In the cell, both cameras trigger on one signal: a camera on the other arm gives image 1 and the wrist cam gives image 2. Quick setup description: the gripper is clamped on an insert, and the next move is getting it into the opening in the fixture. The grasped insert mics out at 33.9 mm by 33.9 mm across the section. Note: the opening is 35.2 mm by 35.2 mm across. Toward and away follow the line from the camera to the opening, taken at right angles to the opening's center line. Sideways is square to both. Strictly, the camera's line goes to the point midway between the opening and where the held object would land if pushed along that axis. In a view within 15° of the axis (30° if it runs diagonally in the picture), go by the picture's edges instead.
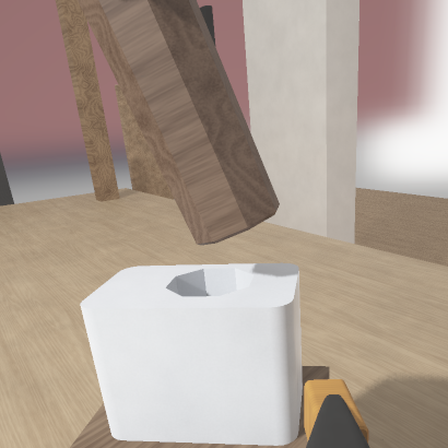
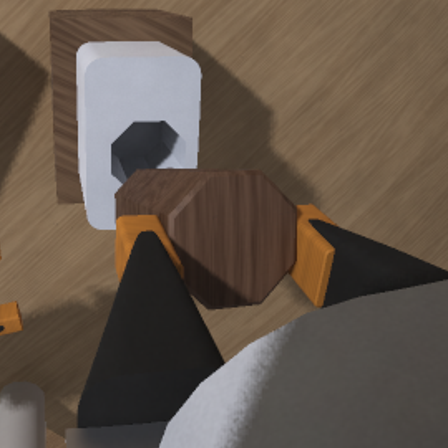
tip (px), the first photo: (239, 226)
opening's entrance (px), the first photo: (210, 281)
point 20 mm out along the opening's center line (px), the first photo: (205, 234)
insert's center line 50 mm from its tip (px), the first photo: (182, 97)
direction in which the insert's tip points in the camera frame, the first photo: [0.40, 0.85, 0.34]
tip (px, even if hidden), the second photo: (153, 207)
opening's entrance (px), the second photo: (148, 157)
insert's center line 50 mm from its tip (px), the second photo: (182, 219)
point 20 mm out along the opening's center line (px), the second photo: (157, 173)
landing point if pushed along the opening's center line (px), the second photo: (143, 187)
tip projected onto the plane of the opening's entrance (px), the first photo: (244, 282)

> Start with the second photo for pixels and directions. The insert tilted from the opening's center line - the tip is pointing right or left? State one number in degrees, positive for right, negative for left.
-9

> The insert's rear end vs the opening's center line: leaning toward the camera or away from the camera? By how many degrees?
toward, 18°

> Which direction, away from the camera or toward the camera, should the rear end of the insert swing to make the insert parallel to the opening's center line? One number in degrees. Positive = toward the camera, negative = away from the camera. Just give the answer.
-18

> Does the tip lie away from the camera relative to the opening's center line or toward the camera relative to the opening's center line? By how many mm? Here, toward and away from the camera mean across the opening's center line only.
away, 12.3 mm

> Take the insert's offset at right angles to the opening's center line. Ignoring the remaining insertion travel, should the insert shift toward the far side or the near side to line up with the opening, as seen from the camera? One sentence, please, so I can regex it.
It should shift toward the near side.
